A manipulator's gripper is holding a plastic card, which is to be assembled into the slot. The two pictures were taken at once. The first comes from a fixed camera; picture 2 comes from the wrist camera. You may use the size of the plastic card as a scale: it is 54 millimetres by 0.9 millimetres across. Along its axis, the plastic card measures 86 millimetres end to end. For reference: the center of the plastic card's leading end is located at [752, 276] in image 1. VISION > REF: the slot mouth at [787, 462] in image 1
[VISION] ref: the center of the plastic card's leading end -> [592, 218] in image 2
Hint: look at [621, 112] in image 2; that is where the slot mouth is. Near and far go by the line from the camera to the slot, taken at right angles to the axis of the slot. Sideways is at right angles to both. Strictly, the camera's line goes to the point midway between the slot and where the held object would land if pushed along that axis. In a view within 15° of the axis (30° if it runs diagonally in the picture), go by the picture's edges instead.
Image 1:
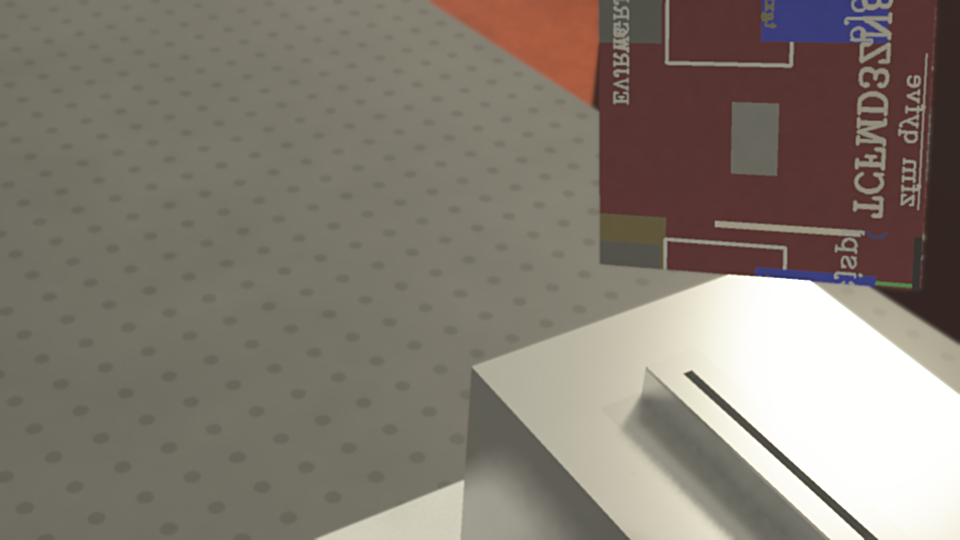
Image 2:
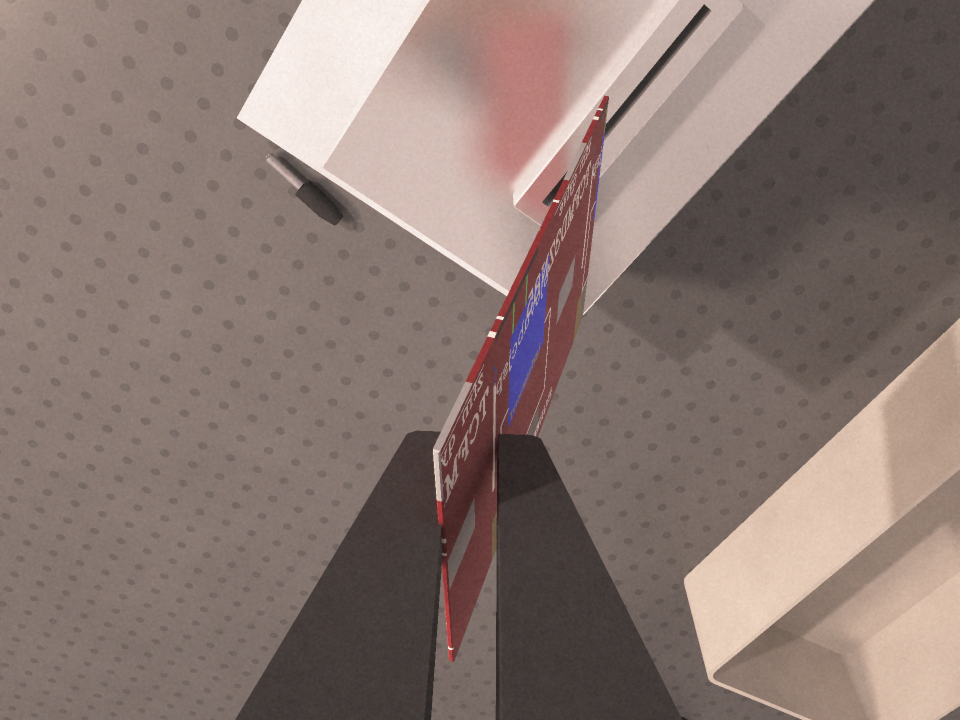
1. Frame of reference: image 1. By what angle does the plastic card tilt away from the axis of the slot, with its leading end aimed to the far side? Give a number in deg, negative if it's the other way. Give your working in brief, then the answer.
If it were straight, the plastic card would be seen about 55° from end-on
It's seen about 75° from end-on
Its tail end leans 75 - 55 = 20° to the far side, so its leading end points to the near side
So: -20
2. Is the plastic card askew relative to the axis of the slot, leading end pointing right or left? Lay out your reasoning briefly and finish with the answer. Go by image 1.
Leading end at [752, 276]
30 mm back along its center line: [757, 98]
If it were straight, that would be at [785, 120]
The difference has a component of 34.7 px left
At about 6.39 px/mm, that's 34.7 / 6.39 = 5.4 mm
Its tail end leans asin(5.4 / 30) = 10° that way, so its leading end points right
So: right
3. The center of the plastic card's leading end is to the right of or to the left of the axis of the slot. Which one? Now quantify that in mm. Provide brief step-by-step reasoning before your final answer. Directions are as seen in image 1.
Leading end at [752, 276], slot at [787, 462]
Gap along the axis ≈ 30.0 mm
Pushed straight in, it lands at [725, 410]
Its miss has a component of 72.3 px left
Scale that way ≈ 5.79 px/mm
Offset = 72.3 / 5.79 = 12.5 mm
So: left, 12.5 mm
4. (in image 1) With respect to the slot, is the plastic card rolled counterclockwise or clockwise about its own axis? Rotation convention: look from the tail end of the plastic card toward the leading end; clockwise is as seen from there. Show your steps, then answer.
Across its leading end, its midline runs from [607, 264] to [911, 289]
Matched to the slot, that would run from [656, 248] to [869, 310]
So it's rolled about 34° counterclockwise
So: counterclockwise
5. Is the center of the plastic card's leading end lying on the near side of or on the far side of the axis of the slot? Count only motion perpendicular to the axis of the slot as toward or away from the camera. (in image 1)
far side
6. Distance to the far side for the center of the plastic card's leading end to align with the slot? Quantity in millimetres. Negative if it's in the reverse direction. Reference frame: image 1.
-9.6
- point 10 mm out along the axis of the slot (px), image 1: [798, 419]
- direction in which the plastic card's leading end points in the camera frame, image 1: [0.02, 0.97, 0.25]
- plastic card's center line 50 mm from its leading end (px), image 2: [522, 388]
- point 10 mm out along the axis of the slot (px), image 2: [627, 125]
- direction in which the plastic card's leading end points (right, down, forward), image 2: [0.32, -0.68, 0.66]
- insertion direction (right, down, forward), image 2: [0.02, -0.54, 0.84]
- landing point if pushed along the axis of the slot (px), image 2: [579, 168]
